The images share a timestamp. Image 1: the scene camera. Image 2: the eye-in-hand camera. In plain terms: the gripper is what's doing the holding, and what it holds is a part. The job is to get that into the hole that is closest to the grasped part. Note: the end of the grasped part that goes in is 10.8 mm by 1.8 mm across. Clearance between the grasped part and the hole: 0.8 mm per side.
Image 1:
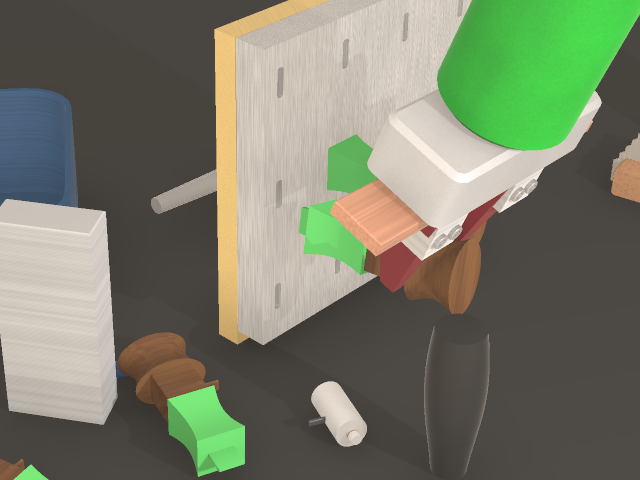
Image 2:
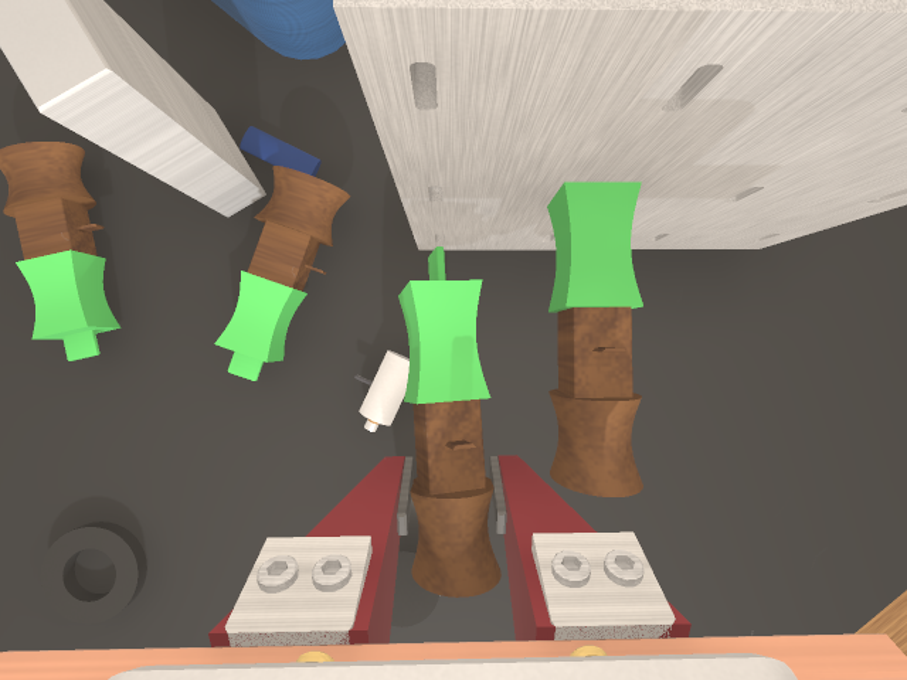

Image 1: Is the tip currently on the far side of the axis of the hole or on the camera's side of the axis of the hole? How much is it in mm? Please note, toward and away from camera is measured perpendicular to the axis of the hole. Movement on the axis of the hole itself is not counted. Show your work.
Image 1: tip at [301, 219], hole at [279, 194]
Image 2: tip at [435, 252], hole at [435, 194]
Let g be the gap along the axis, d the offset away from image 1's camera, and s the offset downward in image 1
s ≈ 5.1 mm
In image 1 it looks 12.2 mm out along the axis: 0.8 g + 0.59 d = 12.2
In image 2 it looks -0.1 mm across the axis (right is positive): 0.8 d - 0.6 s = -0.1
Solving: g = 12.5 mm, d = 3.7 mm
=> 3.7 mm to the far side
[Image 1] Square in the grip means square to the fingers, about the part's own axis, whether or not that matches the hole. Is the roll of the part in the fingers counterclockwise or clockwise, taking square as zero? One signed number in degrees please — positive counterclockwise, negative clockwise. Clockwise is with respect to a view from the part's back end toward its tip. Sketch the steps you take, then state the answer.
Across its tip, its midline runs from [300, 232] to [303, 207]
Square in the fingers, that would run from [302, 231] to [301, 208]
So it's rolled about 14° clockwise
=> -14
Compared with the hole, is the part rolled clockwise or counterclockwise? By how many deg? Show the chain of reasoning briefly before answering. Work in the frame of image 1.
Across its tip, its midline runs from [300, 232] to [303, 207]
Matched to the hole, that would run from [302, 231] to [301, 208]
So it's rolled about 14° clockwise
=> 14 degrees clockwise
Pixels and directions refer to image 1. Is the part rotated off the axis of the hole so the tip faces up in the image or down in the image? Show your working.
Tip at [301, 219]
50 mm back along its center line: [406, 257]
If it were straight, that would be at [401, 269]
The difference has a component of 12.9 px up in the image
At about 2.72 px/mm, that's 12.9 / 2.72 = 4.7 mm
Its back end leans asin(4.7 / 50) = 5° that way, so its tip points down in the image
=> Down
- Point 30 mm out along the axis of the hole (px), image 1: [336, 222]
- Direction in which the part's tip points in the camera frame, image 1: [-0.78, -0.28, 0.56]
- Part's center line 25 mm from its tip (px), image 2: [441, 352]
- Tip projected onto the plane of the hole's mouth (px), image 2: [435, 202]
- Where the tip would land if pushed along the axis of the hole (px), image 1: [278, 208]
